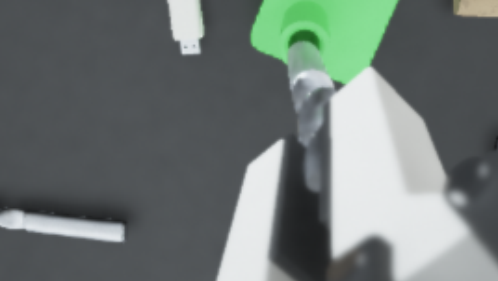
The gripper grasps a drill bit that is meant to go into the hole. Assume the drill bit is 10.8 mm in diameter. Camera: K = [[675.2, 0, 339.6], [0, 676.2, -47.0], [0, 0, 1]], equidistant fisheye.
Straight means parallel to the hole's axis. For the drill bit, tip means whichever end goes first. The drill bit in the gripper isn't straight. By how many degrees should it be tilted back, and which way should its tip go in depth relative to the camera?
8°, tip toward the camera

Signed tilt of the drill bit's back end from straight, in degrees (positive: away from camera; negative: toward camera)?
-8°

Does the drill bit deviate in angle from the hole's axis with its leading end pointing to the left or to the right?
Left

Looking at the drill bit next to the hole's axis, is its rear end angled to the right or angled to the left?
Right

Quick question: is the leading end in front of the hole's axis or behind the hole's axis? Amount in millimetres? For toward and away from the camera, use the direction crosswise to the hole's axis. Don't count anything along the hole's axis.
0.9 mm behind

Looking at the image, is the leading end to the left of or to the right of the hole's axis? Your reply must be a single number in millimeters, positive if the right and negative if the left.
-0.3

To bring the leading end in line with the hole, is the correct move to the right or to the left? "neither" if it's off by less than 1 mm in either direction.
neither
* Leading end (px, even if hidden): [303, 57]
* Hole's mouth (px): [304, 46]
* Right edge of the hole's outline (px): [321, 47]
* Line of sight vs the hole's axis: 17°
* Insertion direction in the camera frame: [-0.04, -0.15, 0.99]
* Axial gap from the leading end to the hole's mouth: 9.7 mm
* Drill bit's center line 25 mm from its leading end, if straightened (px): [301, 82]
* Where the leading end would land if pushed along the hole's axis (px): [303, 48]
